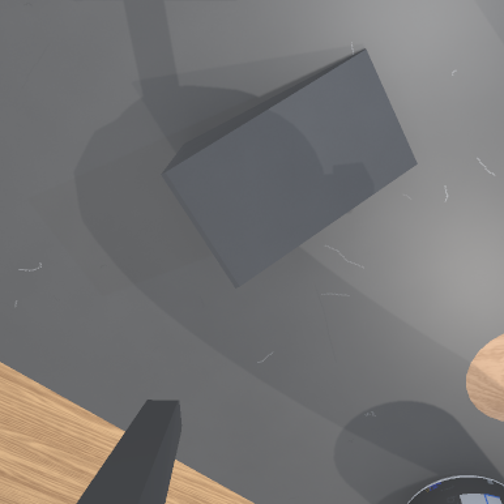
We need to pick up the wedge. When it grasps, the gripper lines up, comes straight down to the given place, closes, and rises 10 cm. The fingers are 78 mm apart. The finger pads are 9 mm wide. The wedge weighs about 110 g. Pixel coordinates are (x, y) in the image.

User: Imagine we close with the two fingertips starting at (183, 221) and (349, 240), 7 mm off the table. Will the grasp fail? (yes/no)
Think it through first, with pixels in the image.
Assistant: Way in: clear.
The fingers overlap it by 36 mm from their tips.
They meet a corner or a slope.
That's too steep for friction to hold.
Answer: yes
